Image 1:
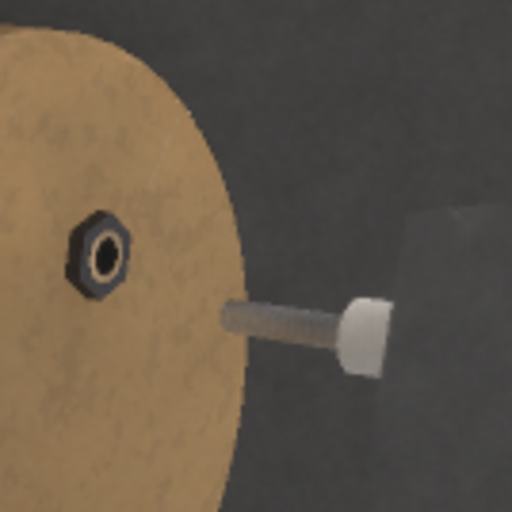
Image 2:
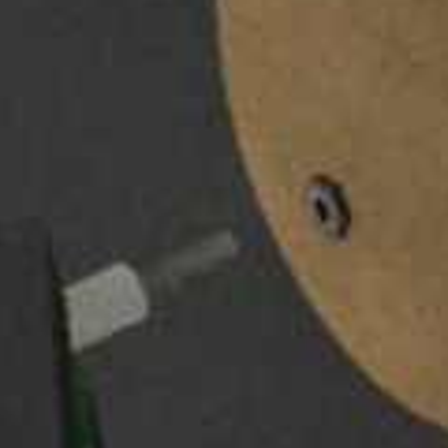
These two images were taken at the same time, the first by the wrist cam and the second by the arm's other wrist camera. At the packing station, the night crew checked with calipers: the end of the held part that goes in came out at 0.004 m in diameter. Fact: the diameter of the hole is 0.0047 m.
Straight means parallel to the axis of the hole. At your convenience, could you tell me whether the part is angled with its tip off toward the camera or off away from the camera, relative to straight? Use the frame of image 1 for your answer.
Away
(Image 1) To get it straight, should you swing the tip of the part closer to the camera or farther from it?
closer
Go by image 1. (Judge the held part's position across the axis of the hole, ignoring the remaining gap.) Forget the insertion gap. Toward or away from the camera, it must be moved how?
Away from the camera
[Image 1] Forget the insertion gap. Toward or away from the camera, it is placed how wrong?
Too much toward the camera
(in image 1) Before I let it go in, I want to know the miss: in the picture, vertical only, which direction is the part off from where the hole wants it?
Down
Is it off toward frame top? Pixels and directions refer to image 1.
No
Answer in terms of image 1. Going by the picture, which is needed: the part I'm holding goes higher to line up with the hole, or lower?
higher
